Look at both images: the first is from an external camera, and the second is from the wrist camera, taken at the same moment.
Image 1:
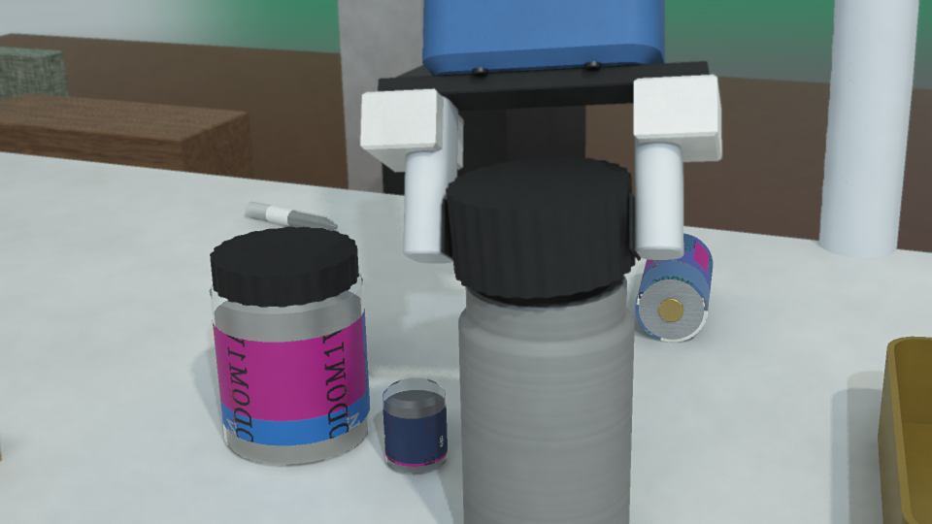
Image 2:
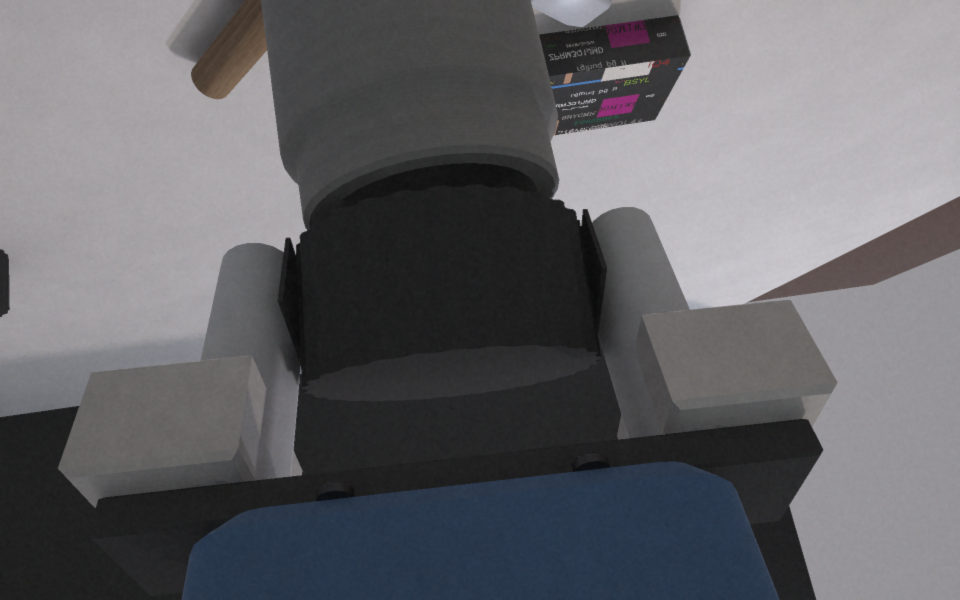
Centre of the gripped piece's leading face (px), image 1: (544, 265)
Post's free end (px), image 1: (546, 278)
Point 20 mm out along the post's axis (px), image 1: (546, 216)
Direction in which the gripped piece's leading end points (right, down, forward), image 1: [0.10, 0.94, 0.33]
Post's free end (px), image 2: (434, 212)
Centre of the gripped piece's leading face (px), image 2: (440, 244)
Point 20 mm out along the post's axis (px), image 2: (452, 311)
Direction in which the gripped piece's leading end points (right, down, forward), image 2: [-0.11, -0.96, 0.26]
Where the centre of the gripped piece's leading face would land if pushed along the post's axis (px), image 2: (435, 218)
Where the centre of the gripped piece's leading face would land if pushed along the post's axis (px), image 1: (544, 282)

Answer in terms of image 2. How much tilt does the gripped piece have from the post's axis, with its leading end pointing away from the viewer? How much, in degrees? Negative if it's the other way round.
0.2

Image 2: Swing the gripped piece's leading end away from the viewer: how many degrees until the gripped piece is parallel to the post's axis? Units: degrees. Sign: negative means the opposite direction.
-0.2

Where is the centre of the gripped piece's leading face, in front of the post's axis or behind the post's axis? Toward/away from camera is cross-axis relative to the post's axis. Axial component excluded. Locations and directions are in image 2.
Behind

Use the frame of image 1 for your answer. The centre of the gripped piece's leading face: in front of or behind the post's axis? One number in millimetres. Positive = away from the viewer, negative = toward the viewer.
-3

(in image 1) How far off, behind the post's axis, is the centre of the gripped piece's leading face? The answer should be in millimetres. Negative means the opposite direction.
-3
